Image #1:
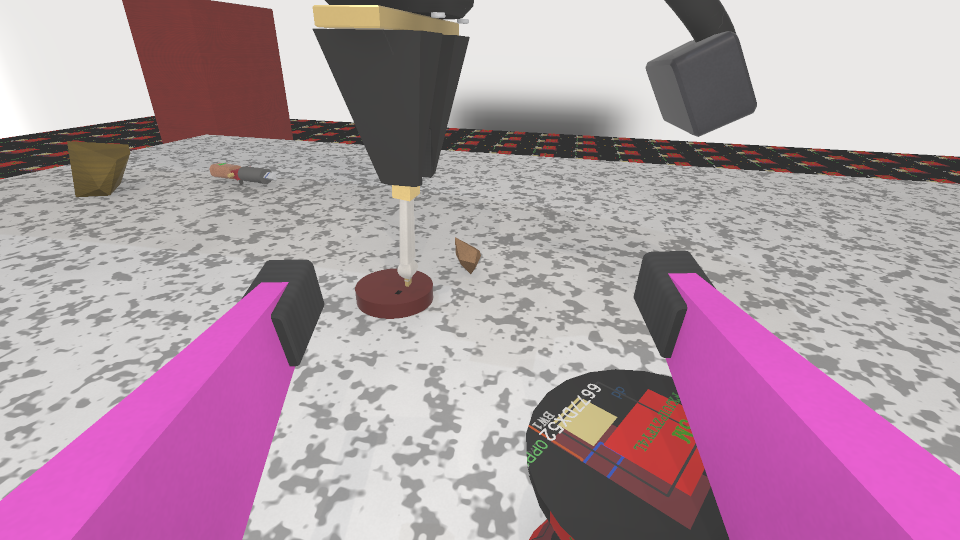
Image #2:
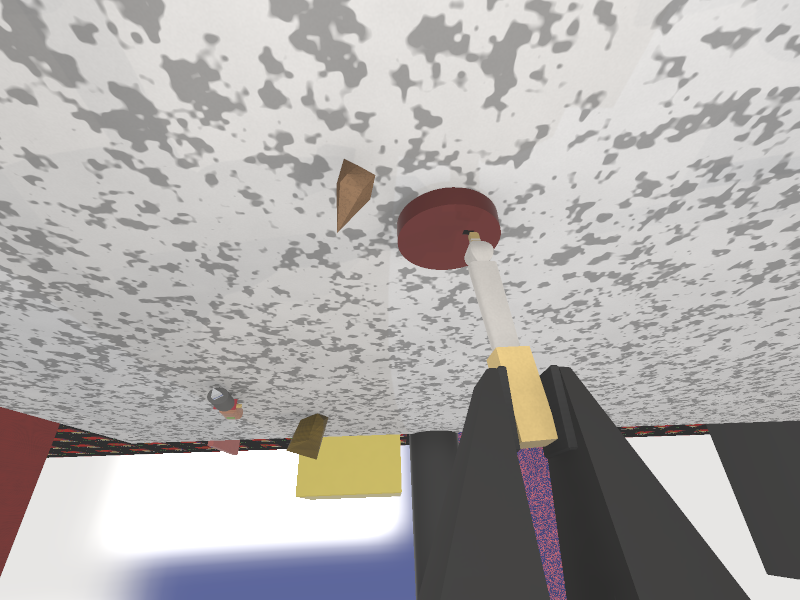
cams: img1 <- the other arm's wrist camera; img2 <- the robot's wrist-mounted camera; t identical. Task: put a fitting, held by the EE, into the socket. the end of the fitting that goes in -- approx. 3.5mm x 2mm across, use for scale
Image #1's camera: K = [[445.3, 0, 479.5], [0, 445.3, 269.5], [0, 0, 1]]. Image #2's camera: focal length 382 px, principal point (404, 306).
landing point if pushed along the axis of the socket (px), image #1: (408, 293)
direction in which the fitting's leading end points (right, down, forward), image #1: [-0.07, 0.85, 0.52]
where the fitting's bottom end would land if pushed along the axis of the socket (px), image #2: (471, 222)
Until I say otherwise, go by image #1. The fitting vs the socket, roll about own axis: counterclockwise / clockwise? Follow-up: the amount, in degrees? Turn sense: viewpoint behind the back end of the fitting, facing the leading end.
Can't tell exactly from this view: somewhere between 22° clockwise and 13° counterclockwise. A closer look or another angle would help.
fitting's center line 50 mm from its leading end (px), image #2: (507, 353)
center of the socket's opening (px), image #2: (468, 232)
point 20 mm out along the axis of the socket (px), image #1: (396, 258)
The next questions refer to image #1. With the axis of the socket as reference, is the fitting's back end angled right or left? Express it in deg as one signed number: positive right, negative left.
2
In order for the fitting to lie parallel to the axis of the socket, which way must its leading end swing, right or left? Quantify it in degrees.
right, 2°
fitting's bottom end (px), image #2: (472, 233)
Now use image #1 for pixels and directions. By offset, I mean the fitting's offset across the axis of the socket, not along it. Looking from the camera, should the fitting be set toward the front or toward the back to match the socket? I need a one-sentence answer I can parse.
It should be set toward the back.
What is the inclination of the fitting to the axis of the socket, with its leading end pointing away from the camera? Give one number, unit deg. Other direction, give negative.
6
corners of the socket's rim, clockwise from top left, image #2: (464, 230), (473, 230), (472, 234), (462, 234)
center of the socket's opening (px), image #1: (398, 292)
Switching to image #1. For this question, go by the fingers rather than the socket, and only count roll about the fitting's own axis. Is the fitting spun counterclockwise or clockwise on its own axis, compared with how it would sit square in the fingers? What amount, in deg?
Hard to tell from this view: somewhere between 28° clockwise and 7° counterclockwise. A closer look or another angle would help.
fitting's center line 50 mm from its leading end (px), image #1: (406, 195)
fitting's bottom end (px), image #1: (408, 285)
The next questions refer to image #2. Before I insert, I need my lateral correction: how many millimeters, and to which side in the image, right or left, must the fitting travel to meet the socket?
1.7 mm, left
